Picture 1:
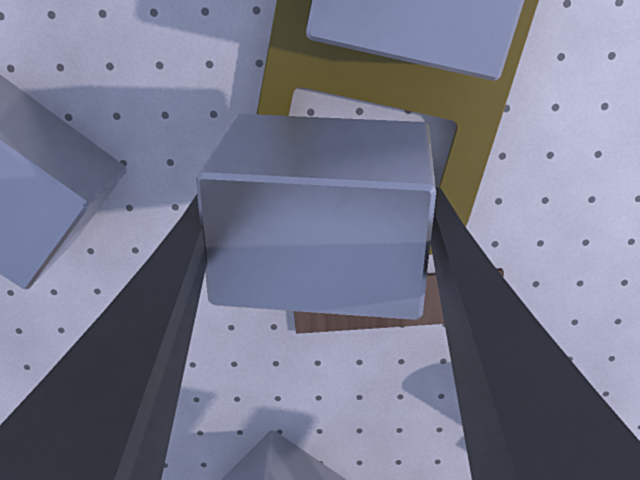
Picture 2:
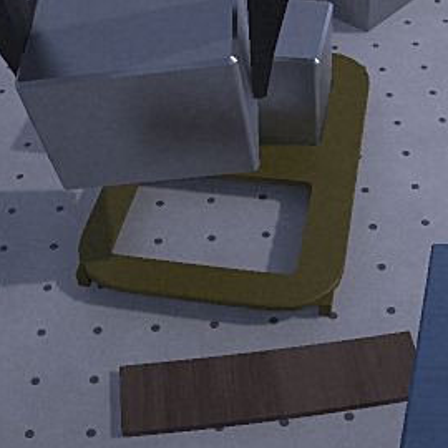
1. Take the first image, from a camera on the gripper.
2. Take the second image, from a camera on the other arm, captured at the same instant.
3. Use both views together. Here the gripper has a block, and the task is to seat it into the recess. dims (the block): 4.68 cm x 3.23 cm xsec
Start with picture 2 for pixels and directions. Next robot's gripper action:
Tilt the block's back end 7° right and 8° farther from the camera, pivoting on its leading end. Twist it 11° clockwise, as seen from its back end. Move the block 9.8 mm right and 4.0 mm closer to the camera. Then push it straight in.
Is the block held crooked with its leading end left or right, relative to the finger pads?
Right
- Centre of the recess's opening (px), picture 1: (364, 160)
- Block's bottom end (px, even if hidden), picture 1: (329, 177)
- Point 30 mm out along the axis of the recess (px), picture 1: (370, 191)
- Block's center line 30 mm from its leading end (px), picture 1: (316, 238)
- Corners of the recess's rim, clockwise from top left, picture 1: (294, 85), (459, 122), (428, 228), (272, 197)
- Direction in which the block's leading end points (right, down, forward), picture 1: [0.10, -0.50, 0.86]
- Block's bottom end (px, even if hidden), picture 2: (162, 130)
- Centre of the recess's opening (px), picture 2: (213, 216)
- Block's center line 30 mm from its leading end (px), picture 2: (133, 38)
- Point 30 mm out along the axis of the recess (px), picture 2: (203, 127)
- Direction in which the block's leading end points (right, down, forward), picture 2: [0.02, 0.67, 0.74]
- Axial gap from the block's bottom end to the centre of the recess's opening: 27.3 mm
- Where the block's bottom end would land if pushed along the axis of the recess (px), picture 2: (174, 210)
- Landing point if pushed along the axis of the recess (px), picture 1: (329, 151)
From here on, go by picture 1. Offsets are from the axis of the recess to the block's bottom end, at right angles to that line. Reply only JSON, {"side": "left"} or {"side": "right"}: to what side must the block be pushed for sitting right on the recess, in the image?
{"side": "right"}
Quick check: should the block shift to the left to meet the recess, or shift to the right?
It should shift to the right.
